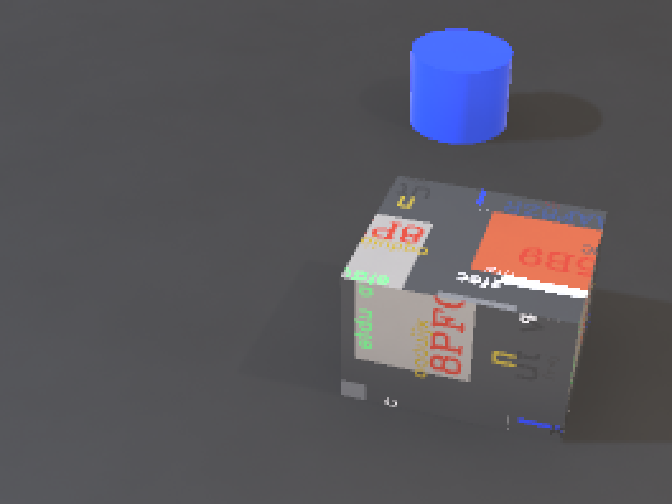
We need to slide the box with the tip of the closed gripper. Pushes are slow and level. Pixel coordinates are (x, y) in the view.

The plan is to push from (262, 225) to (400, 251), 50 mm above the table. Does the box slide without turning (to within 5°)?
Yes.
